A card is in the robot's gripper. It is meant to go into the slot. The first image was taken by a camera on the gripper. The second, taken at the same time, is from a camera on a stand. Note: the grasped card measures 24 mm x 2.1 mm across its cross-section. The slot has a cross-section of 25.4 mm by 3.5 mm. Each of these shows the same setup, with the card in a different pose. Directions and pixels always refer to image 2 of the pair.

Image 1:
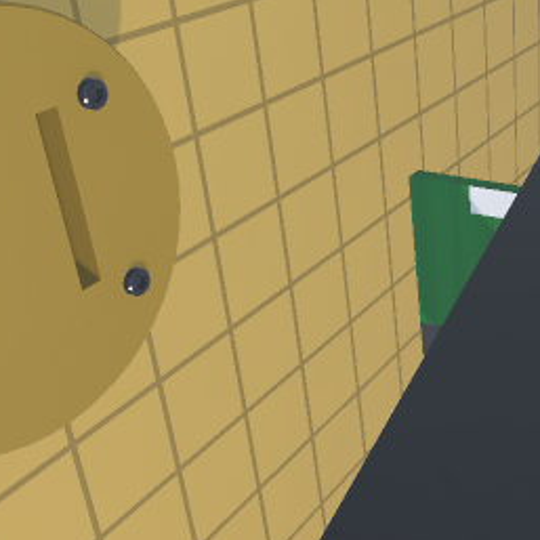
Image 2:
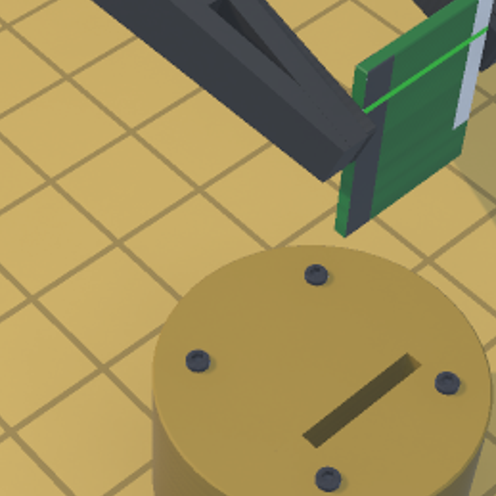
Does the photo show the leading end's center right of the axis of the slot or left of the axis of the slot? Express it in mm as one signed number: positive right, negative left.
0
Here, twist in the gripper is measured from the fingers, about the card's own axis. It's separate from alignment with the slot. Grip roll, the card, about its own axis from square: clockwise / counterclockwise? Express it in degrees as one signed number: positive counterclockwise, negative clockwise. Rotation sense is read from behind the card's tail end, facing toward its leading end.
0
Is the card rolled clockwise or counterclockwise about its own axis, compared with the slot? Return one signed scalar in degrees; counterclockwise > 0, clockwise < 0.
0
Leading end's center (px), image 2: [398, 192]

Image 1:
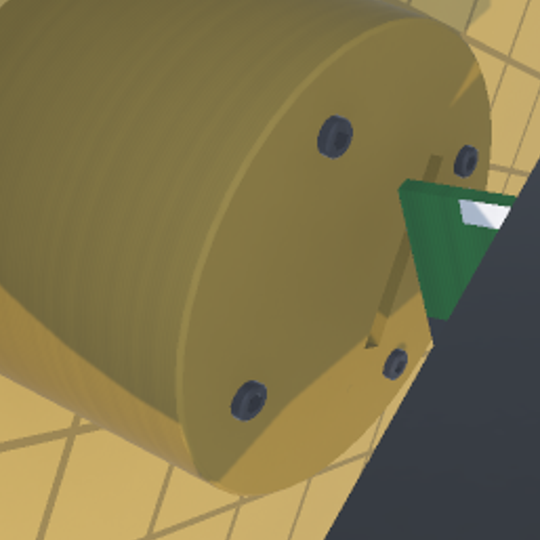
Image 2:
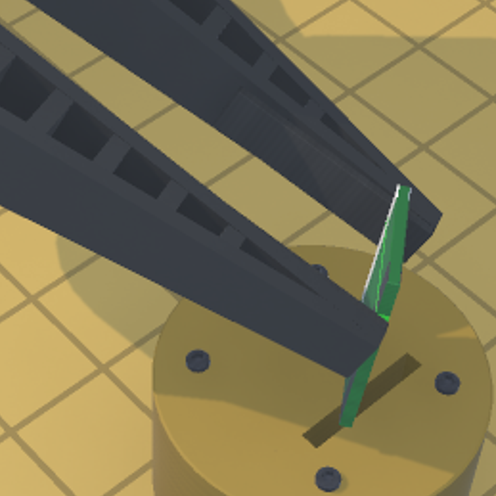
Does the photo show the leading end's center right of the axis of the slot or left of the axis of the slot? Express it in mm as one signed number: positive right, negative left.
-2
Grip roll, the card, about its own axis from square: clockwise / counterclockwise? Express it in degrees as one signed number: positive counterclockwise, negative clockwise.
13
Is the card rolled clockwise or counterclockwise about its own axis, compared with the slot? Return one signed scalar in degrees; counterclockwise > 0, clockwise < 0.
37
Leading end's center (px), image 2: [351, 375]

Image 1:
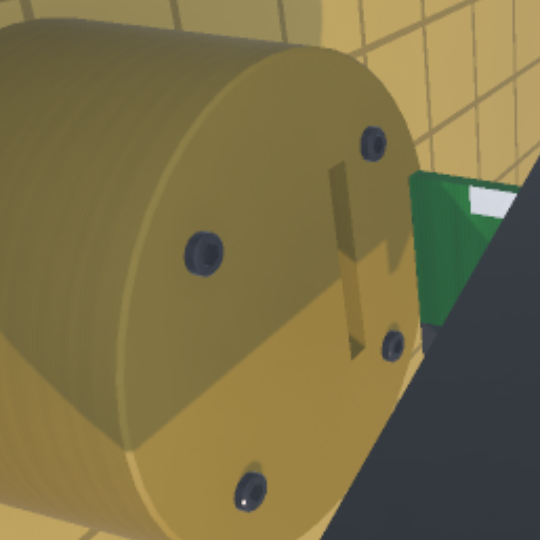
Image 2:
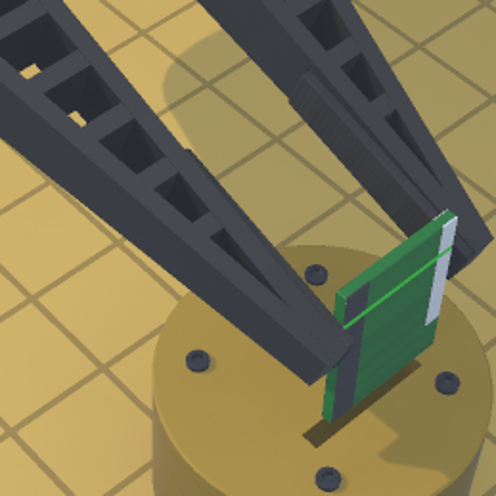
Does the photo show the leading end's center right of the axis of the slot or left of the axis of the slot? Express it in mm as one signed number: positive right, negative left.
2
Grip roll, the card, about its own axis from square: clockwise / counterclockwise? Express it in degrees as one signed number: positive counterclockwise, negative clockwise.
0
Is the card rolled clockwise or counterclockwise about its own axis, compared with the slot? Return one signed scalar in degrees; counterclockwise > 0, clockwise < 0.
0
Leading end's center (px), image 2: [378, 379]

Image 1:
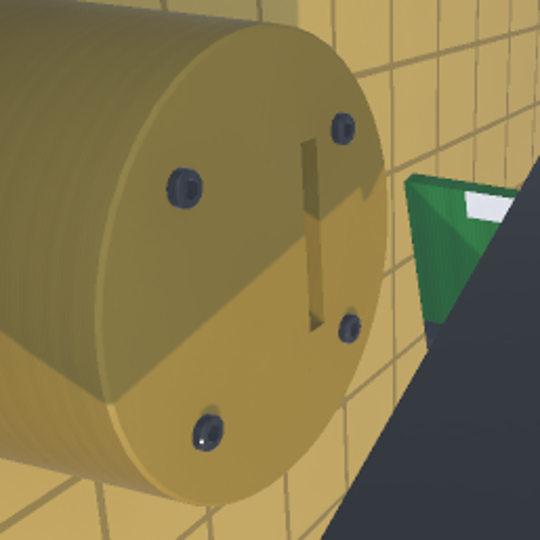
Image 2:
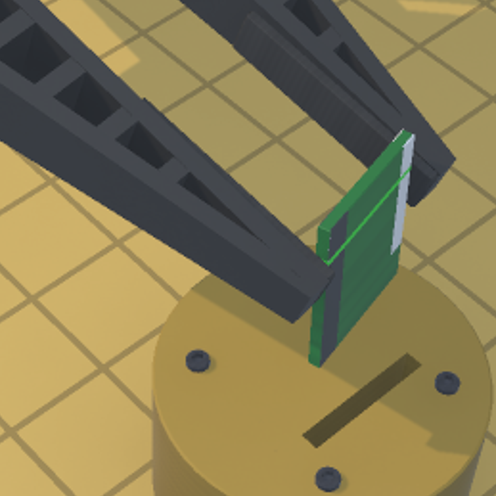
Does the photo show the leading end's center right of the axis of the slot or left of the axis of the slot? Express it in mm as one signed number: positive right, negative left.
-4
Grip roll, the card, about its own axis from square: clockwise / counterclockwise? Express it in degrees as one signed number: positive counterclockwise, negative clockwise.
5
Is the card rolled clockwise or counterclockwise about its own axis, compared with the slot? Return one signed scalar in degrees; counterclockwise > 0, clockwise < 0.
13
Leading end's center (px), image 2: [353, 317]

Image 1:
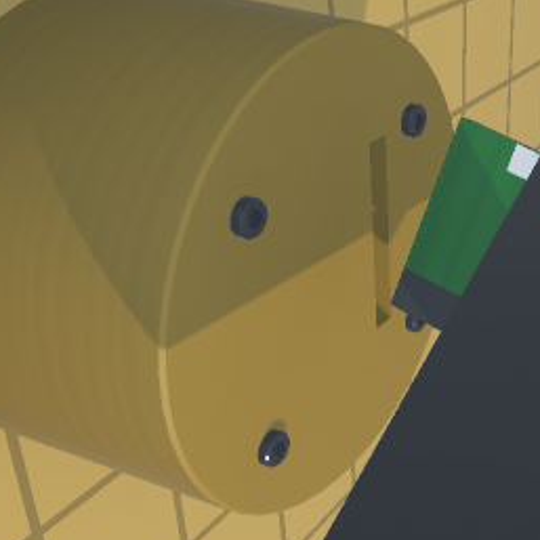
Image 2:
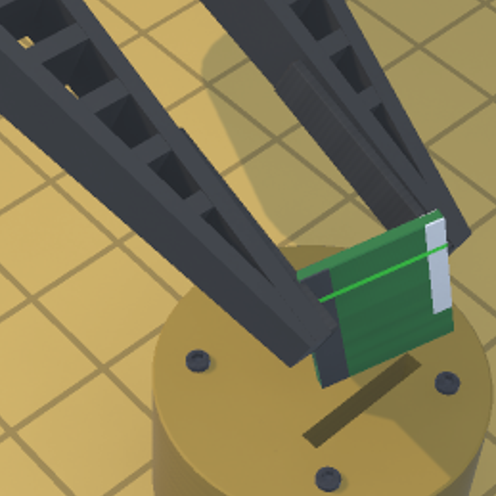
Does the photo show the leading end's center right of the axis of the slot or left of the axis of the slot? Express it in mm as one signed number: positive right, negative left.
2
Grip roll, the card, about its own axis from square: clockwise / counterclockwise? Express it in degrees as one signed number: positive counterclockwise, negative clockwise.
-21
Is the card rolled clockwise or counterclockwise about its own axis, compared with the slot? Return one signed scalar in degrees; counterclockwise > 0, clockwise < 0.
-21
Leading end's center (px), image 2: [385, 355]

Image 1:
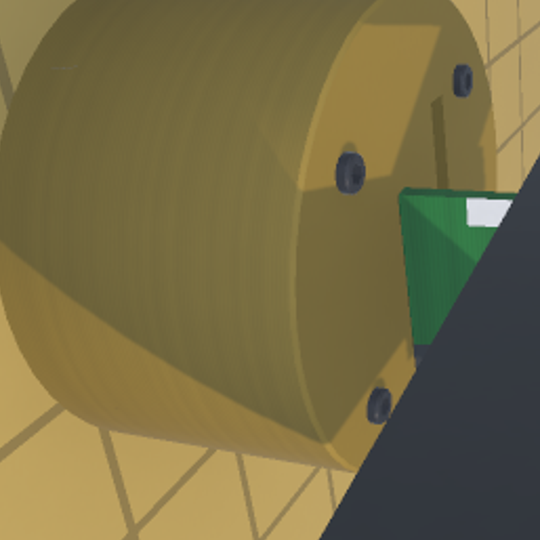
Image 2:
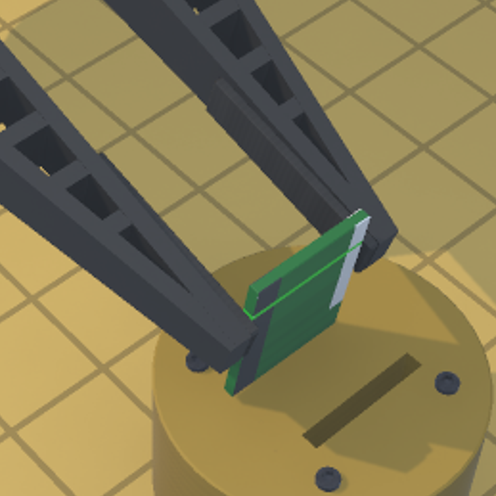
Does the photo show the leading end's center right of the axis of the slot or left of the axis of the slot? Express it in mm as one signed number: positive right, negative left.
-15
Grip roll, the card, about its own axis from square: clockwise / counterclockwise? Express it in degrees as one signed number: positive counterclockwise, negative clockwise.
0
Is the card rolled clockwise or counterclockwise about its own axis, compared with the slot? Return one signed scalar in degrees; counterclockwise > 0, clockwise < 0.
-1
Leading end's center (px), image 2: [280, 355]
